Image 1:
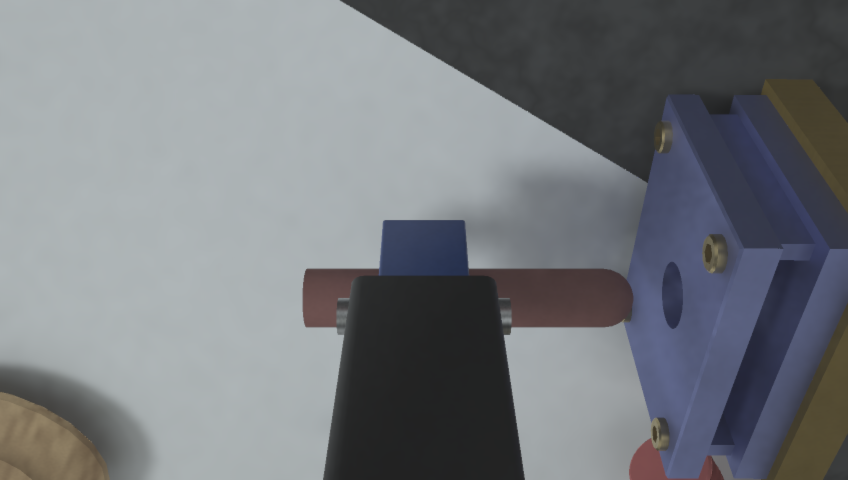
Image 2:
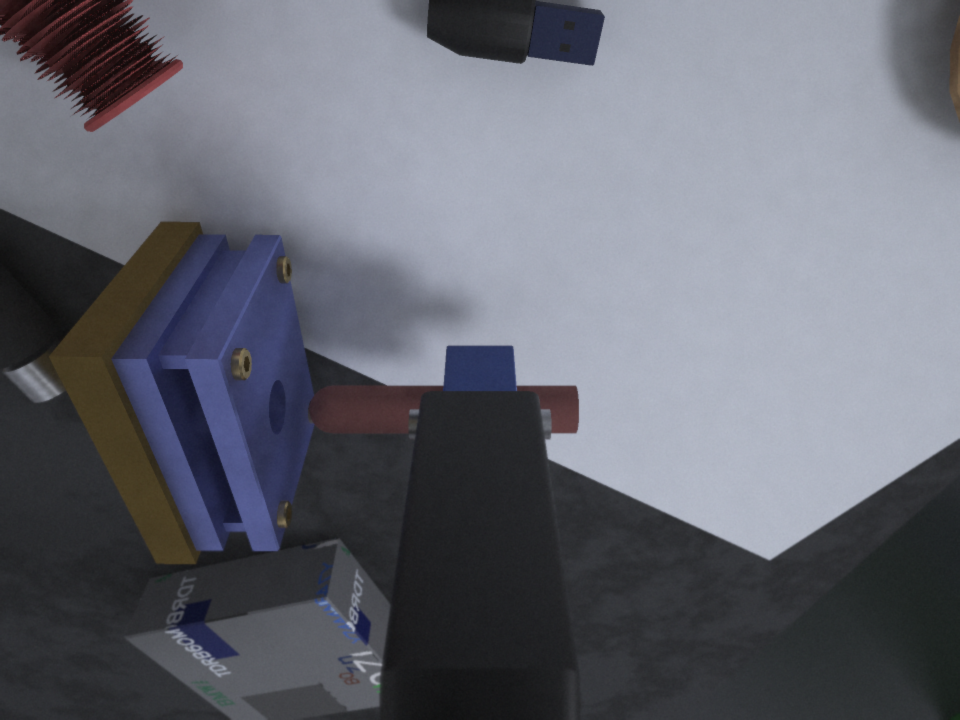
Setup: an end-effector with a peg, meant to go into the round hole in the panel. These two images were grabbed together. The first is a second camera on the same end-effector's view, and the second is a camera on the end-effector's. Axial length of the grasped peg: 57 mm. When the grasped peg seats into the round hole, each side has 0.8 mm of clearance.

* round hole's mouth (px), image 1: (672, 295)
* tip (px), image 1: (631, 297)
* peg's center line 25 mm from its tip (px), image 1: (488, 297)
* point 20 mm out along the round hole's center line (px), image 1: (557, 294)
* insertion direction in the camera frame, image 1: [1.00, 0.00, 0.00]
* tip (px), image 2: (310, 409)
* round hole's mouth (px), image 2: (277, 407)
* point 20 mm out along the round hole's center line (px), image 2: (370, 407)
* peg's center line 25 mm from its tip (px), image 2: (427, 409)
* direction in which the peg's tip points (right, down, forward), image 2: [-1.00, 0.00, 0.00]
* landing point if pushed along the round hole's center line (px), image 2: (276, 409)
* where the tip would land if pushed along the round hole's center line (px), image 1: (673, 298)
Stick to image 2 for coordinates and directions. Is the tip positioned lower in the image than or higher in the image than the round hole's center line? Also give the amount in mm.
lower, 0.4 mm
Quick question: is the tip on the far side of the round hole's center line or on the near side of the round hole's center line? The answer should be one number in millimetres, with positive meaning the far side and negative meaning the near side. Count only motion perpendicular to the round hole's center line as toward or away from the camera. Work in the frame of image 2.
-0.5
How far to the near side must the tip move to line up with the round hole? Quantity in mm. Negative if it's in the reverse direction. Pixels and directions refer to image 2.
-0.5
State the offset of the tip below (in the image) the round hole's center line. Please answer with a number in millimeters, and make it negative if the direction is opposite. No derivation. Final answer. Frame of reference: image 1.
0.5
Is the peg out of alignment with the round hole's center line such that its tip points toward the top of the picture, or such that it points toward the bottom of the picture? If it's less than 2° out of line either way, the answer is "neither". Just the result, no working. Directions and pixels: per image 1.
neither
